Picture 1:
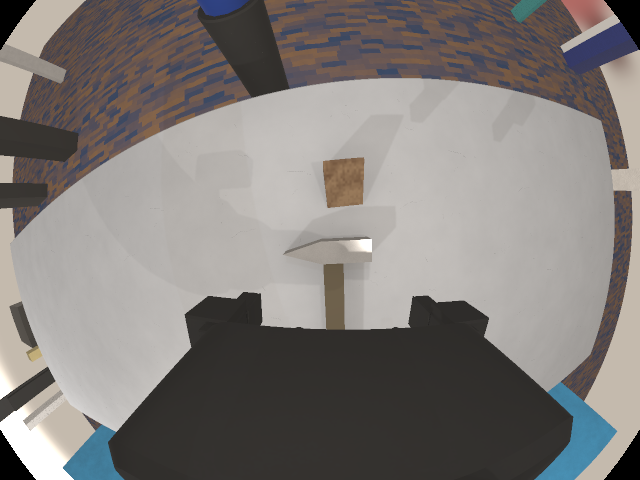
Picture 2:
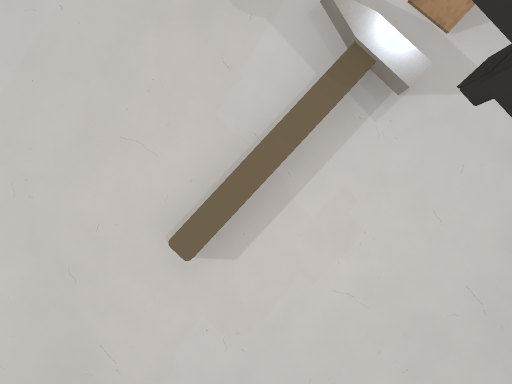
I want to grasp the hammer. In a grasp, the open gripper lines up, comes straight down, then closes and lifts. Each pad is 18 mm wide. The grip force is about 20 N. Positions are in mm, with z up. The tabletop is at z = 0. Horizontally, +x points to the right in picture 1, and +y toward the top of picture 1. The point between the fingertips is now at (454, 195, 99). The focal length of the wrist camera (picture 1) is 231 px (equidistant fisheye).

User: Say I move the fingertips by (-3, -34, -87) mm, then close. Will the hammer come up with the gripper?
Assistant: Yes
